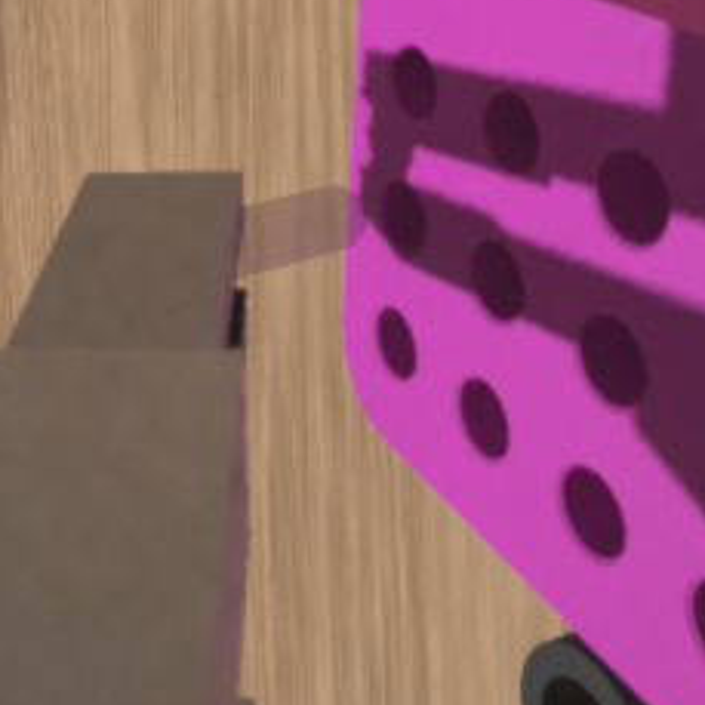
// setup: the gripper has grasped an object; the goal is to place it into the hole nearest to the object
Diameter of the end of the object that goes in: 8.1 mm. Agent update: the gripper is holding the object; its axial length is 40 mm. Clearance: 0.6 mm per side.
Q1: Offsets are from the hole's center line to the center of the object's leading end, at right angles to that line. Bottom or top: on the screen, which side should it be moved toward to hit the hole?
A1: bottom

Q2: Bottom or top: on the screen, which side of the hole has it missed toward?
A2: top

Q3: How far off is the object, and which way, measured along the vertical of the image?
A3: 1.9 mm toward the top

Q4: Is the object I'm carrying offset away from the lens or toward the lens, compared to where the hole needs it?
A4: It's offset away from the lens.

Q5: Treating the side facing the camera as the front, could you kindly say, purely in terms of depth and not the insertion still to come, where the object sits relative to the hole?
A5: Behind it

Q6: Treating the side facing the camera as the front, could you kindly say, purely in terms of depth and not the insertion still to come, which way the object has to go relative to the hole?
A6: Toward the front

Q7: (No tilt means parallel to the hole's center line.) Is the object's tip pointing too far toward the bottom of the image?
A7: No

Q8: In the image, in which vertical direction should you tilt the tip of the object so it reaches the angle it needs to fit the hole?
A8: Down
